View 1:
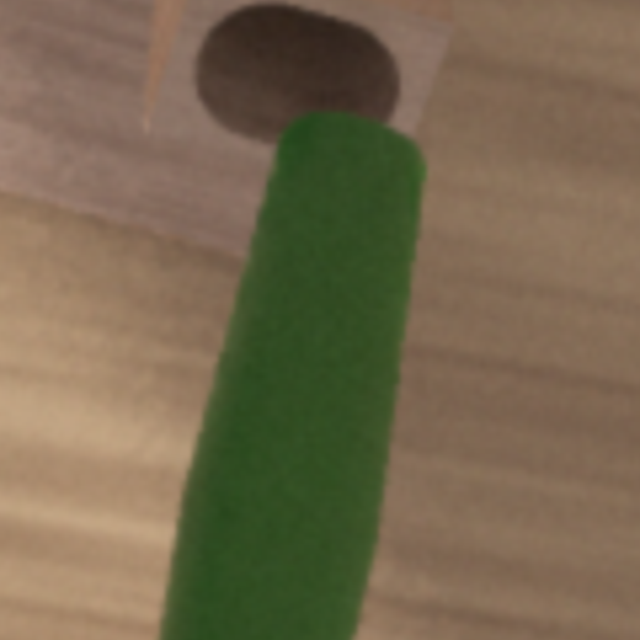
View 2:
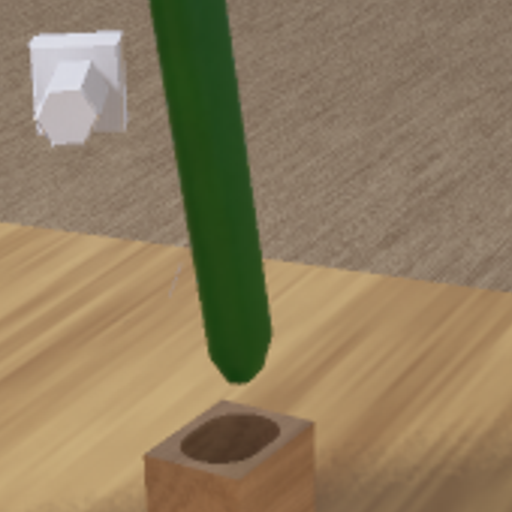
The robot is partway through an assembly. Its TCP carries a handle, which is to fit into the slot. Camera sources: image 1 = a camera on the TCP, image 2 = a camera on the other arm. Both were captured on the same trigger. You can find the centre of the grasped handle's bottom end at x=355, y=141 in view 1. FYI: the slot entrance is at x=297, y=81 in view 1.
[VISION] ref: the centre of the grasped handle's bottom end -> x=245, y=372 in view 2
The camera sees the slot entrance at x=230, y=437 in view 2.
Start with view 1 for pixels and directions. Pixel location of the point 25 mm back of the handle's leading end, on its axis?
x=324, y=292

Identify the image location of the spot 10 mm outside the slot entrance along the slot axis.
x=299, y=145

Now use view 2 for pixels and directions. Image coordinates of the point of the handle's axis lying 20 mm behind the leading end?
x=221, y=221

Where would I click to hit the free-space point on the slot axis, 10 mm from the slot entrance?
x=228, y=363

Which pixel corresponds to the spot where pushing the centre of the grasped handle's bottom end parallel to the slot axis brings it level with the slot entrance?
x=246, y=425

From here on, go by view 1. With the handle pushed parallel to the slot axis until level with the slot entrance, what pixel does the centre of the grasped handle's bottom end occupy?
x=351, y=95

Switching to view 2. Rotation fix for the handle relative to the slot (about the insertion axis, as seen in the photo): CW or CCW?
CW

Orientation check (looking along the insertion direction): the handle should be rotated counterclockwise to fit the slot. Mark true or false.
False

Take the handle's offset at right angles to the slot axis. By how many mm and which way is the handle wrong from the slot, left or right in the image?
2 mm right

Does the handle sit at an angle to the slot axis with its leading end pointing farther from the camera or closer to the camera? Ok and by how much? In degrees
4° farther

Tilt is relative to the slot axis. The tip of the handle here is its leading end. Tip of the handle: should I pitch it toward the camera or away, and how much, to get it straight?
Toward, 4°

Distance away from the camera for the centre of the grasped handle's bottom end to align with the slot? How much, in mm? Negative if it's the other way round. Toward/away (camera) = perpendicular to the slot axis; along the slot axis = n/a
-3

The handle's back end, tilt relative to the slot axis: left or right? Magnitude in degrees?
7° left
